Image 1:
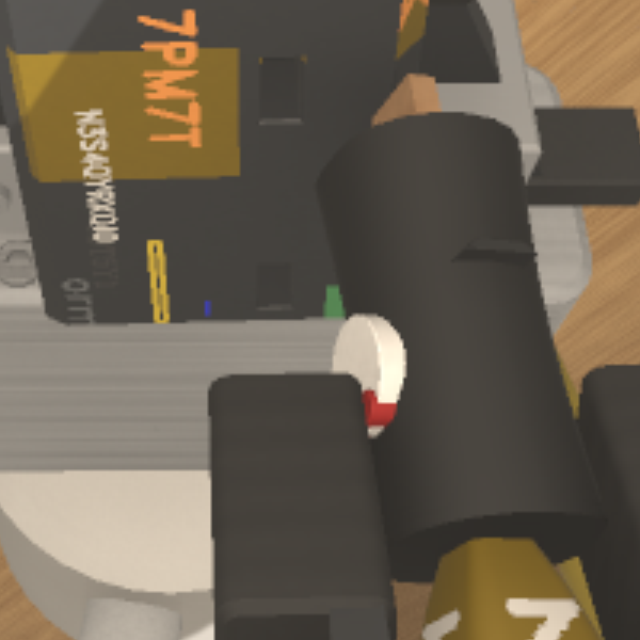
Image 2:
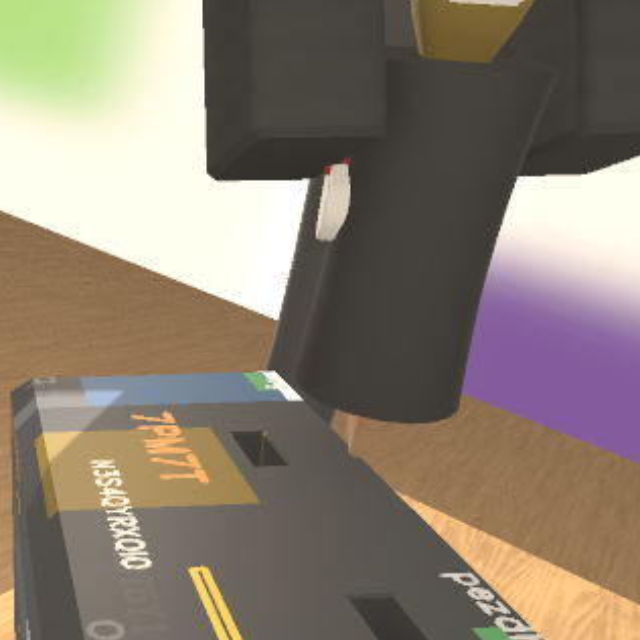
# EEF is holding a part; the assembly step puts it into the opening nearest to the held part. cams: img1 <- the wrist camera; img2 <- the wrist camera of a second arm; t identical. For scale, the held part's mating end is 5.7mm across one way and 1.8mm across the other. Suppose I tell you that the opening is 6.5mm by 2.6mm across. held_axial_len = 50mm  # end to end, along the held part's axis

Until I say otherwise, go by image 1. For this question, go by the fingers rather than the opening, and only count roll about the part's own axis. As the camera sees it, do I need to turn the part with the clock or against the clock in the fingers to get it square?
against

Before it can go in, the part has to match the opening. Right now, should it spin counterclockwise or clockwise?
counterclockwise

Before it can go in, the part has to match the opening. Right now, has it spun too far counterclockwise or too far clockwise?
clockwise

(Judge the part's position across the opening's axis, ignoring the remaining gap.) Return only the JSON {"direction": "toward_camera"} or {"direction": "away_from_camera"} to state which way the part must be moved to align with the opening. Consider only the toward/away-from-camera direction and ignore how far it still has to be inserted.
{"direction": "toward_camera"}

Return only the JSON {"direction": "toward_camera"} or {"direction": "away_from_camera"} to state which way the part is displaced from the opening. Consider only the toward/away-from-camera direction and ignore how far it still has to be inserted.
{"direction": "away_from_camera"}

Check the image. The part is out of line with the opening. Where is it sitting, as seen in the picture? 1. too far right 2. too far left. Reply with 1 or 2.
1

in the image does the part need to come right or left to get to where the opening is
left

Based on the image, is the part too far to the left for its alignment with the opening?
No

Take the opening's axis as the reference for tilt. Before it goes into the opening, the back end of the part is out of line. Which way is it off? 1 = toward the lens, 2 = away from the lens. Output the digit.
2

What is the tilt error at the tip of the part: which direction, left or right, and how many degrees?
Left, 2.0°
